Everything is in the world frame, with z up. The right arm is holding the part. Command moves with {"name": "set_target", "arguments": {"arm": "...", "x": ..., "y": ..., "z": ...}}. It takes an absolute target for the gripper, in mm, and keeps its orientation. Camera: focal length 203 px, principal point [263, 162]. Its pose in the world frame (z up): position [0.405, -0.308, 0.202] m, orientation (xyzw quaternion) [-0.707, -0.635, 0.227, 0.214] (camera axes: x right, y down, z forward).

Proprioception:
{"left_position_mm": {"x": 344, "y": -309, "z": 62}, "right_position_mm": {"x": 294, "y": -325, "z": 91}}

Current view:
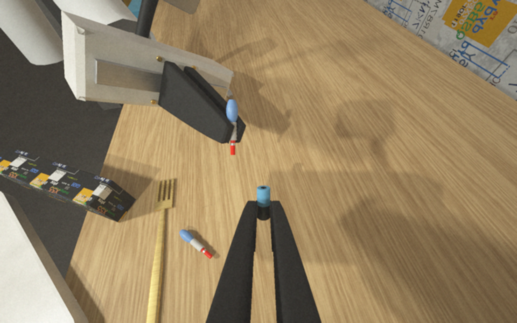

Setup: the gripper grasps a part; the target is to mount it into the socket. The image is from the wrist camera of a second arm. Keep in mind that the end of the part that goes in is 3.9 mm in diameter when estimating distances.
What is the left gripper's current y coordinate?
-309 mm
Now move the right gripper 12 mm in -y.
{"name": "set_target", "arguments": {"arm": "right", "x": 294, "y": -337, "z": 91}}
